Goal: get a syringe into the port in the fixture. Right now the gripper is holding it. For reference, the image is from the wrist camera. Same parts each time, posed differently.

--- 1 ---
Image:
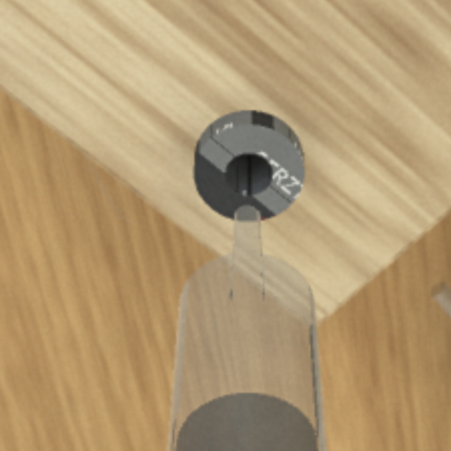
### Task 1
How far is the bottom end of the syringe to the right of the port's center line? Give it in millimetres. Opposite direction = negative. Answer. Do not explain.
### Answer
-0.3
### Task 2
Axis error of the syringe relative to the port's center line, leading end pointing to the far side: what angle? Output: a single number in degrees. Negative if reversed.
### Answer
-0.3
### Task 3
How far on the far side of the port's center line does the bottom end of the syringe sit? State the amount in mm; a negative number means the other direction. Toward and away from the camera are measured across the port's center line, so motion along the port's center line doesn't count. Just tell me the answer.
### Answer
+1.2
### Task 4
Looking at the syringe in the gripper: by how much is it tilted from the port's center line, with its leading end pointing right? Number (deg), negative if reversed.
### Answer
+0.2
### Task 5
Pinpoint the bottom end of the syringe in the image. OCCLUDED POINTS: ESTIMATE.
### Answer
(247, 216)
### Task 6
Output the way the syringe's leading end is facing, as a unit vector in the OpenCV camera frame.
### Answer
[-0.04, -0.53, 0.85]

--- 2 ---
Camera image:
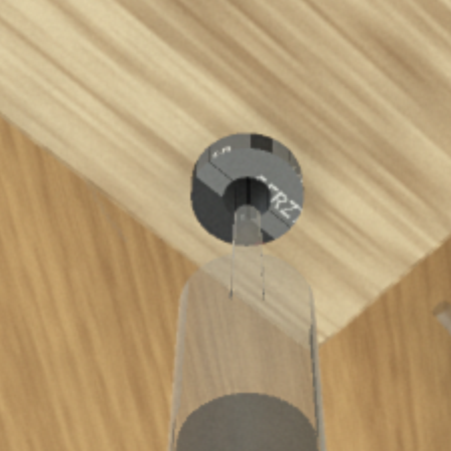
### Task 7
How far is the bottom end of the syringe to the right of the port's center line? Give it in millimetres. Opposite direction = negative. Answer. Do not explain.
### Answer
0.0
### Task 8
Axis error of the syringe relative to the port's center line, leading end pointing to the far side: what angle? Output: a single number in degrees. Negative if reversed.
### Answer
0.0
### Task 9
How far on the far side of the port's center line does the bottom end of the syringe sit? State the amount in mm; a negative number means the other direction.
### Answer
0.0
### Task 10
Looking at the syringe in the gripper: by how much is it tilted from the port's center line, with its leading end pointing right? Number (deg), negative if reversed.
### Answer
0.0
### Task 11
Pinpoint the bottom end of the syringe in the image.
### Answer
(247, 216)
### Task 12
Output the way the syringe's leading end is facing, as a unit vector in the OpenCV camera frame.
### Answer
[-0.04, -0.53, 0.85]

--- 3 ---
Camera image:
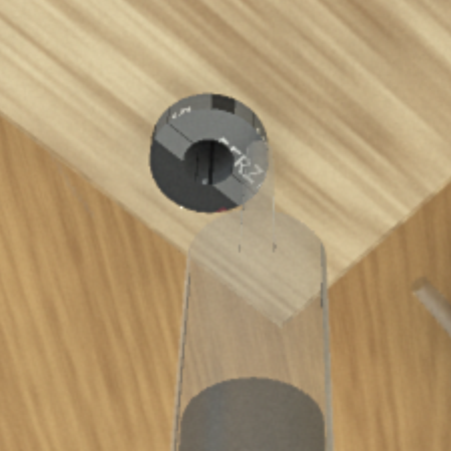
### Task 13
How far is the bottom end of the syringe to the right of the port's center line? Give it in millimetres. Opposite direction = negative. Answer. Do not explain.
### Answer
+7.0
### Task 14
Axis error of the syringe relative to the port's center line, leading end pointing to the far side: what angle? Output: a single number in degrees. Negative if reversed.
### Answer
-8.8
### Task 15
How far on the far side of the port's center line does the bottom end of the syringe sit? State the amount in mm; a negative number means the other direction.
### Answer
-2.6
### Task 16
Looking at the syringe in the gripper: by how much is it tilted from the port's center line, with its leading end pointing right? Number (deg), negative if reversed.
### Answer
+1.0
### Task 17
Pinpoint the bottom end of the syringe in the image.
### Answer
(259, 151)
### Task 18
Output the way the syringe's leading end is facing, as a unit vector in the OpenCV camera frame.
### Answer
[-0.02, -0.65, 0.76]

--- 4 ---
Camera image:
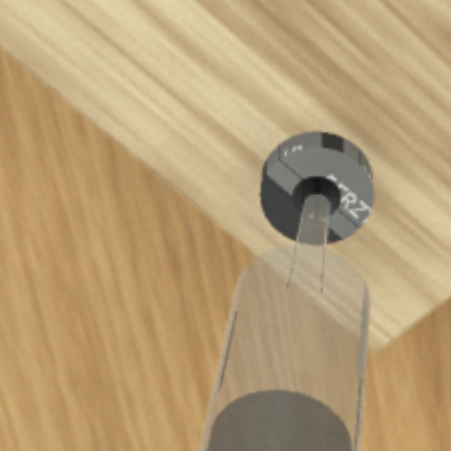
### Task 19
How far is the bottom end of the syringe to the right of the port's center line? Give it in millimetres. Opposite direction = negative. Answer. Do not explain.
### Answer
+0.1
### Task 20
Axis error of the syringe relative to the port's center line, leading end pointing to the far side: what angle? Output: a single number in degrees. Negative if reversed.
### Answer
-0.9
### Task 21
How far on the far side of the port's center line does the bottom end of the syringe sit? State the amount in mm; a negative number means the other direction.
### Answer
-1.3
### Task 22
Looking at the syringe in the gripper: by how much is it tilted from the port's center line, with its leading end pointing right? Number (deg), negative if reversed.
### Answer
+3.8
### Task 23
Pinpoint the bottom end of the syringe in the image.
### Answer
(317, 204)
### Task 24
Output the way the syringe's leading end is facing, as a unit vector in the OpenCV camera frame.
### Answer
[0.08, -0.55, 0.83]

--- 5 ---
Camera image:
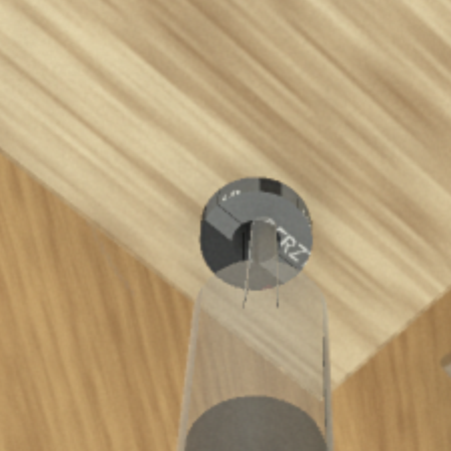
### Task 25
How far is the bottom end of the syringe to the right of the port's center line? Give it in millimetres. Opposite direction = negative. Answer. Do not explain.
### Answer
+1.2
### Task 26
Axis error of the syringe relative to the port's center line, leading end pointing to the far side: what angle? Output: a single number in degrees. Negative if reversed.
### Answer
-2.1
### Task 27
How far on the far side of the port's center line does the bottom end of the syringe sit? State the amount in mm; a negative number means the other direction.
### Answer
-3.7
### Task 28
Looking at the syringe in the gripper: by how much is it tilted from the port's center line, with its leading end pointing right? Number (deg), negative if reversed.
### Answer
+1.8
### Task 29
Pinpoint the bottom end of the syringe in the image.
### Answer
(264, 227)
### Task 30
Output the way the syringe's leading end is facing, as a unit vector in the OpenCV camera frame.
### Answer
[-0.02, -0.50, 0.86]

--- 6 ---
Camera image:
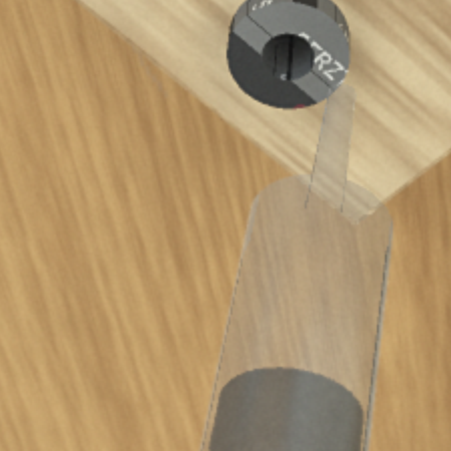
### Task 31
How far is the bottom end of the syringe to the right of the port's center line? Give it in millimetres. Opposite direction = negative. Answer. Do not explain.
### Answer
+7.3
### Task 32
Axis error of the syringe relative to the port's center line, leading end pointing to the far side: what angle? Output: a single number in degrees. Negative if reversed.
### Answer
-10.8
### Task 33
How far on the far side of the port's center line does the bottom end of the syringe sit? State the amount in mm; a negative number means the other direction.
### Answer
+1.9
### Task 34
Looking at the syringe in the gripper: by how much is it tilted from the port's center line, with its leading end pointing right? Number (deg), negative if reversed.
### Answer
+5.5
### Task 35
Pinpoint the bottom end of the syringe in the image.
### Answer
(342, 93)
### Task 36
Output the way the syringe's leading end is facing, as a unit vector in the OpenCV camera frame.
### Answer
[0.12, -0.75, 0.65]
